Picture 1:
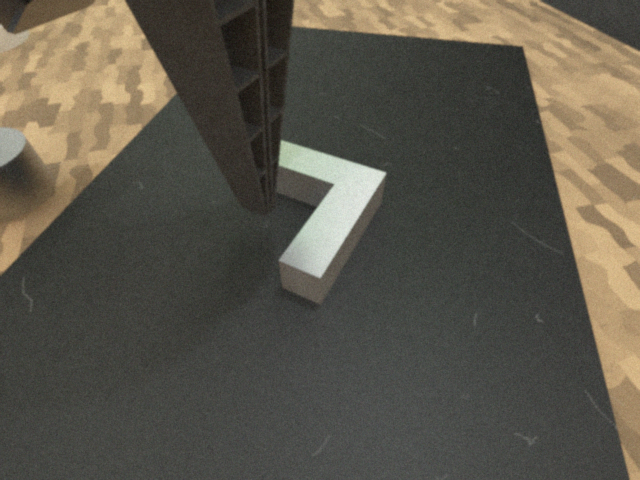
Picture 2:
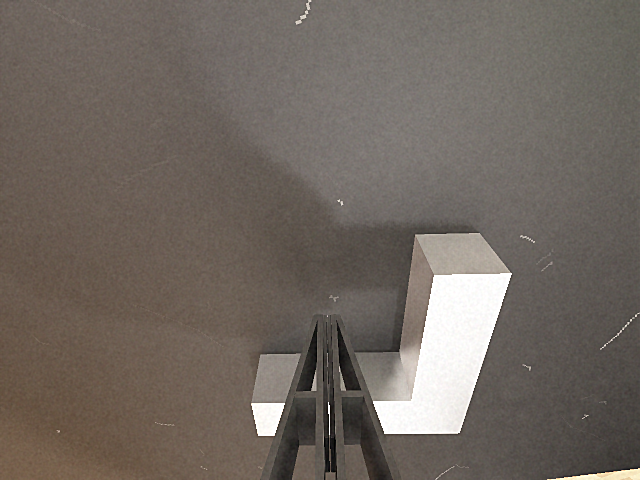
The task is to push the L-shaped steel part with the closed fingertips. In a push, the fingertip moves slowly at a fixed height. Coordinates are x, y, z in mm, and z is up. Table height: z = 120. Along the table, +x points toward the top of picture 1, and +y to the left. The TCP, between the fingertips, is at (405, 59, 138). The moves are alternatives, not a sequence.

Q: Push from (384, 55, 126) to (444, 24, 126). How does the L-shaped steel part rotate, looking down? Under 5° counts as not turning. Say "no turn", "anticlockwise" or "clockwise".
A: clockwise

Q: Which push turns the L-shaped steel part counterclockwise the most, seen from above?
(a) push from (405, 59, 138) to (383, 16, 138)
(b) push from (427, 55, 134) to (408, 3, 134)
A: (a)

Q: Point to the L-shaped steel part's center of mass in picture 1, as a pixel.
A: (320, 202)
